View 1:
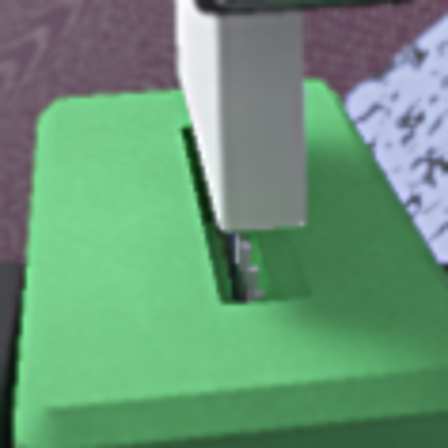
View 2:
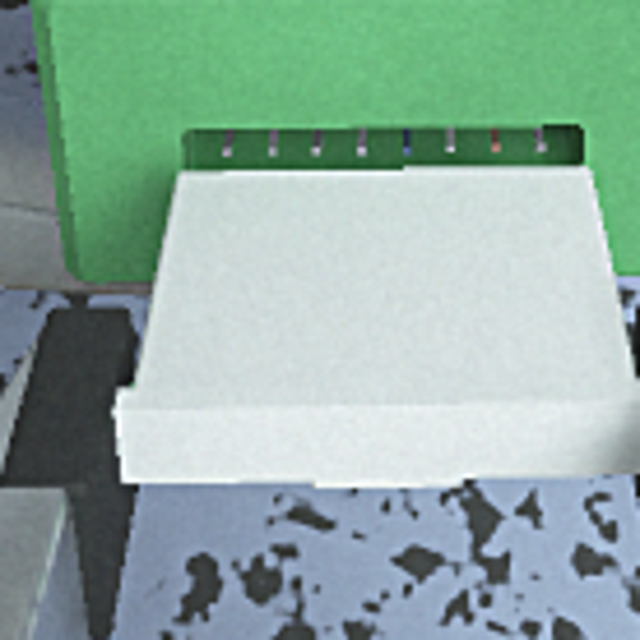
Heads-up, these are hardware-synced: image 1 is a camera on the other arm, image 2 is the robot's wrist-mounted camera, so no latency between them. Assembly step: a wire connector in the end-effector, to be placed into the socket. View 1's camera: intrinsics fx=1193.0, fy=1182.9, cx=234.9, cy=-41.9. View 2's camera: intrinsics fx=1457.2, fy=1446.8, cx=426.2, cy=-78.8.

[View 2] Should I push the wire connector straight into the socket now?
Yes. It's lined up and straight, so push it straight in.
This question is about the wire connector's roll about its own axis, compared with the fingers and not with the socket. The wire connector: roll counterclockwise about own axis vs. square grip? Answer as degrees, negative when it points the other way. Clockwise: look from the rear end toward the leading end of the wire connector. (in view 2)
0
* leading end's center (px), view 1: (234,139)
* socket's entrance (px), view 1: (235,198)
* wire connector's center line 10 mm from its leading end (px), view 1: (230,34)
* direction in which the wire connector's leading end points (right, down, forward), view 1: [0.03, 0.97, 0.24]
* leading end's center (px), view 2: (384,198)
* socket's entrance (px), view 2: (384,159)
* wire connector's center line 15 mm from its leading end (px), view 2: (385,311)
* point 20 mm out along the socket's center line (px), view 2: (385,304)
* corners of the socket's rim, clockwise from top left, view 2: (180,129), (585,124), (581,188), (186,193)
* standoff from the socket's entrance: 6 mm
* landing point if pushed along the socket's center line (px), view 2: (384,159)
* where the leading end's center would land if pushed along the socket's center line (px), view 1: (235,198)
